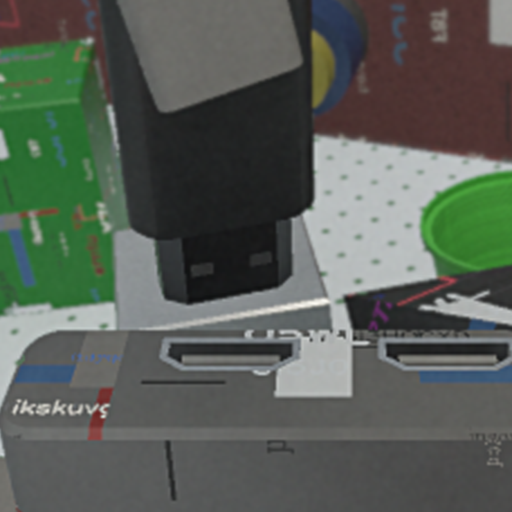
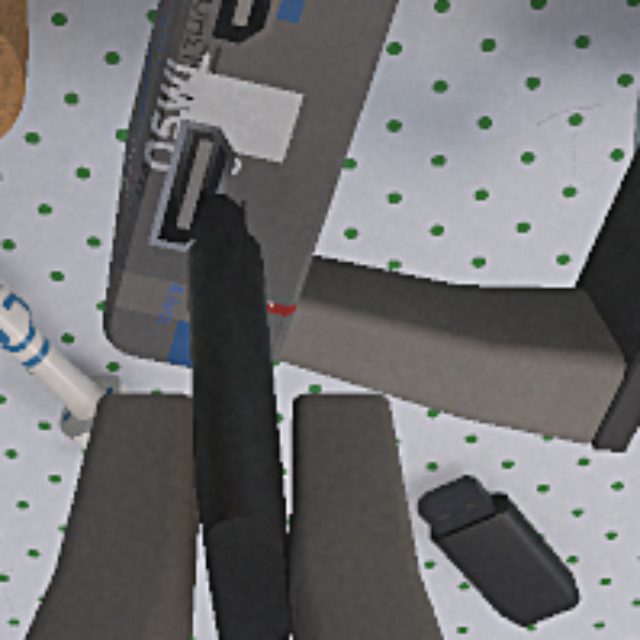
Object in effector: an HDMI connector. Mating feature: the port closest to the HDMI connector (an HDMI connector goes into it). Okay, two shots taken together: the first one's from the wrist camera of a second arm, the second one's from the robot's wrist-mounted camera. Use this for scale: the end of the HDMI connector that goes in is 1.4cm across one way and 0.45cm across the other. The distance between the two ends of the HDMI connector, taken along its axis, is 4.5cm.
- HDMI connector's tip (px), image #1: x=228, y=286
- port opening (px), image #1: x=230, y=353
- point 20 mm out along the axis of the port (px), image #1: x=219, y=195
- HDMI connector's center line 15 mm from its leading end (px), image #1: x=219, y=159
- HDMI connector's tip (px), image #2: x=226, y=251
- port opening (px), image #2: x=194, y=189
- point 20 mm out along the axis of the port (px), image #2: x=187, y=303
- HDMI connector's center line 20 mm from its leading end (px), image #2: x=235, y=381
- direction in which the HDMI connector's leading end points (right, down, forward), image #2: [-0.08, -0.60, 0.79]
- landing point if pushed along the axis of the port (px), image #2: x=228, y=190
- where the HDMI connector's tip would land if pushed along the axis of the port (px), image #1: x=234, y=371
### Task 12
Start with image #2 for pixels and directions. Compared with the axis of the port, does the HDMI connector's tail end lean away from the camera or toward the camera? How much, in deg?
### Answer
away, 1°
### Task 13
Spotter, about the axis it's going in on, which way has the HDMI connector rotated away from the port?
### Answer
Counterclockwise
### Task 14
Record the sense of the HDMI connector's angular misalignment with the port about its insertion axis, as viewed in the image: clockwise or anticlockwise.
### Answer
anticlockwise
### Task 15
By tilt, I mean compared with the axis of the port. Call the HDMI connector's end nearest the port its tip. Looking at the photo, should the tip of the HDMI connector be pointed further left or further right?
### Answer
It should be pointed further right.
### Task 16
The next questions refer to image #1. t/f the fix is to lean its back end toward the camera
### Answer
false
